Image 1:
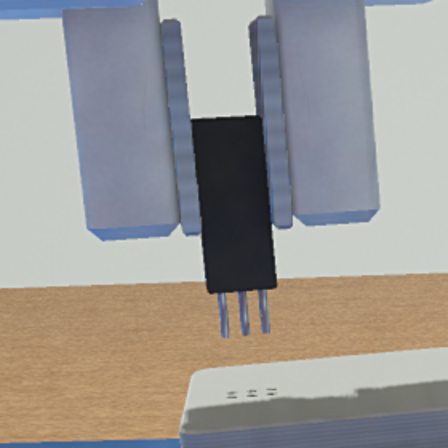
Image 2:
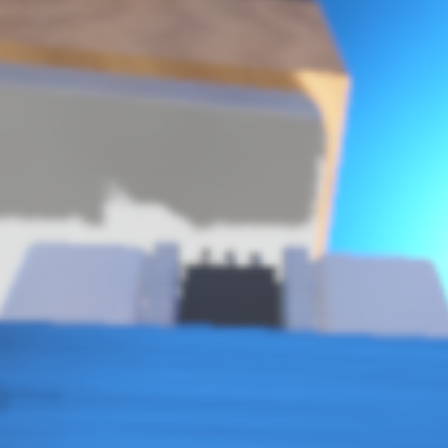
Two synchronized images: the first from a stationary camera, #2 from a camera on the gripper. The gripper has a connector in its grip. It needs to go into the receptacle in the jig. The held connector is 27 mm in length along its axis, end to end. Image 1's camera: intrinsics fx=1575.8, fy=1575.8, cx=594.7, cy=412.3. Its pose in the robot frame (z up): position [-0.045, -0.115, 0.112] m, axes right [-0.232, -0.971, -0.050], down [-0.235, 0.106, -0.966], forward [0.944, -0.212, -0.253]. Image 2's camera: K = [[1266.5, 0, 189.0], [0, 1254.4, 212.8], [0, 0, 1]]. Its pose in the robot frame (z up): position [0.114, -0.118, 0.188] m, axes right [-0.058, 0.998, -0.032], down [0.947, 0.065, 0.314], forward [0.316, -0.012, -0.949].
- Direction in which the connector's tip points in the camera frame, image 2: [0.05, -0.36, 0.93]
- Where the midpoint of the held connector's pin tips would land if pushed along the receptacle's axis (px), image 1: [253, 398]
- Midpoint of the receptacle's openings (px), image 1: [252, 393]
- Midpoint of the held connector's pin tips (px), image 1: [246, 333]

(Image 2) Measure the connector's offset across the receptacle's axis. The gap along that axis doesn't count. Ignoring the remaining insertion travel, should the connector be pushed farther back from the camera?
Yes.

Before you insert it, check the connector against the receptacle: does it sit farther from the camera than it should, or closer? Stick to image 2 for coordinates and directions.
Closer
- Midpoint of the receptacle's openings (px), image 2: [228, 267]
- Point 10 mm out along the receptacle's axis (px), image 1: [244, 318]
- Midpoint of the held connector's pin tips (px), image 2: [230, 268]
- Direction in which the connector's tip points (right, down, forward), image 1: [0.05, 0.98, 0.21]
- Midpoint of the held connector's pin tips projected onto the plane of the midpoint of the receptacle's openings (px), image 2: [230, 238]
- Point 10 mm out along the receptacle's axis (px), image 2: [228, 303]

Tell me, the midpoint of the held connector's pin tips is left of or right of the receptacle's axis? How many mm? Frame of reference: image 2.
0 mm
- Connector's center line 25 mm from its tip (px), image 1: [226, 135]
